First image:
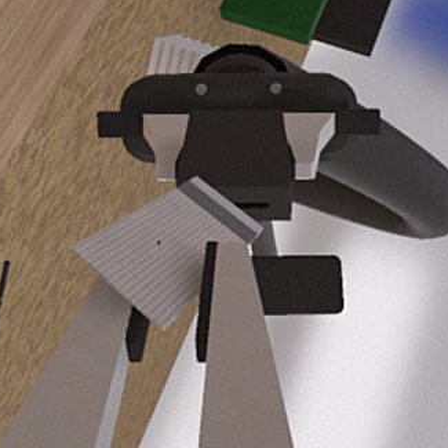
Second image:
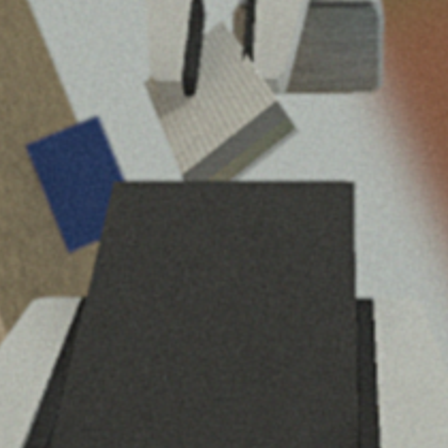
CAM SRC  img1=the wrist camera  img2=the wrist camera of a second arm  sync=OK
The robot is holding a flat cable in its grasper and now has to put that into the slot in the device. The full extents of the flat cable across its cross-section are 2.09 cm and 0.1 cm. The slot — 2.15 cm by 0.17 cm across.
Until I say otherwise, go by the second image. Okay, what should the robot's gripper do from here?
Tilt the flat cable's tail end 19.1° to the right and 19.6° toward the viewer, pivoting on its tip. Roll it 28.9° anticlockwise, as seen from its tail end. Shift the flat cable 2.3 mm to the left and 11.6 mm toward the viewer. Then guide it straight in.
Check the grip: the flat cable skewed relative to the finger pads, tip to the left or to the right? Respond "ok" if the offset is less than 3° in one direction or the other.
right
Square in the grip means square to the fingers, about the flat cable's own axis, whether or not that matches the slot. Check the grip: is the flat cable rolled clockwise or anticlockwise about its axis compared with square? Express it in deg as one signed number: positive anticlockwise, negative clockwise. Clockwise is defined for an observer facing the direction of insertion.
-31.7
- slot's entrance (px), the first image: (229, 206)
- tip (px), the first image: (228, 203)
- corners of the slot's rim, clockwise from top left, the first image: (190, 204), (268, 203), (268, 208), (190, 209)
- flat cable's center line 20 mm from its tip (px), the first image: (190, 231)
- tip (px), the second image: (247, 169)
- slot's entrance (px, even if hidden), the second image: (228, 203)
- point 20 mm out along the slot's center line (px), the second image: (240, 99)
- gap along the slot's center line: 15.7 mm
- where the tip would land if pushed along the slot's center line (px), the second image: (239, 251)
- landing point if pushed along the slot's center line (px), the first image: (230, 169)
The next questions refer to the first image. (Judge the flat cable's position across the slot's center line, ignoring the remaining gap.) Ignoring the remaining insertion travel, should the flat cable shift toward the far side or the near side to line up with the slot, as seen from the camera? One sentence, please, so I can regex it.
It should shift toward the far side.
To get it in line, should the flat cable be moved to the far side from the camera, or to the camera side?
To the far side from the camera, 11.8 mm.
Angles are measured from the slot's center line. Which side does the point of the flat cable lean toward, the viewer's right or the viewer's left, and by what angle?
The viewer's right, 22.7°
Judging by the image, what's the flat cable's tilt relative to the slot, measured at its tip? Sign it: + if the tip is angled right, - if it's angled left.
22.7°
